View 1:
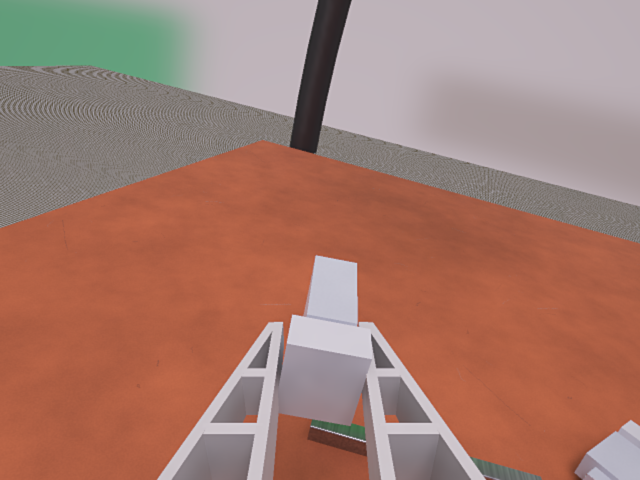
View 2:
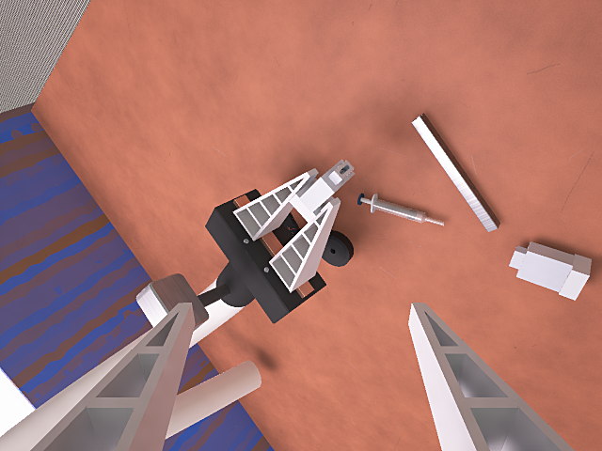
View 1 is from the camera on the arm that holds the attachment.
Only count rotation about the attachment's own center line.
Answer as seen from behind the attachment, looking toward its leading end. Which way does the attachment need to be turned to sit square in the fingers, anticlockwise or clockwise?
anticlockwise
